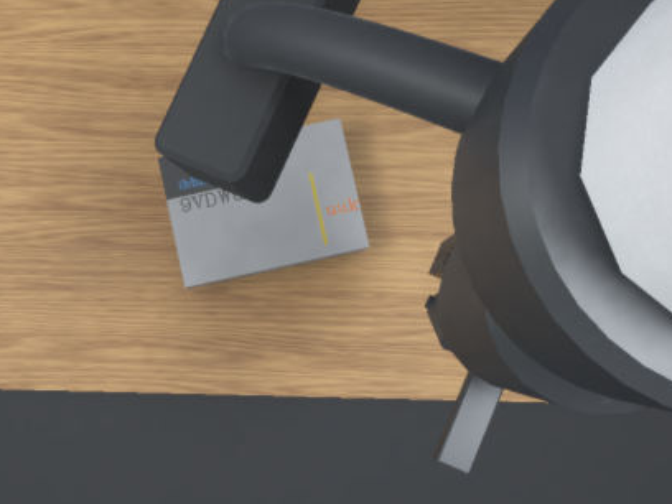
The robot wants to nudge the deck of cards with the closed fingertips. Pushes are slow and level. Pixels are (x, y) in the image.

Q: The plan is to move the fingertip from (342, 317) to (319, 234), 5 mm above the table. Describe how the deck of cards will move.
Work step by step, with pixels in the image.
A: In the image, it goes mostly up.
The center of mass is at (263, 204).
The push's line passes right of the center of mass.
Pushing up, right of the center of mass, turns it counterclockwise.
Answer: It slides, and turns counterclockwise by about 15° (seen from above).
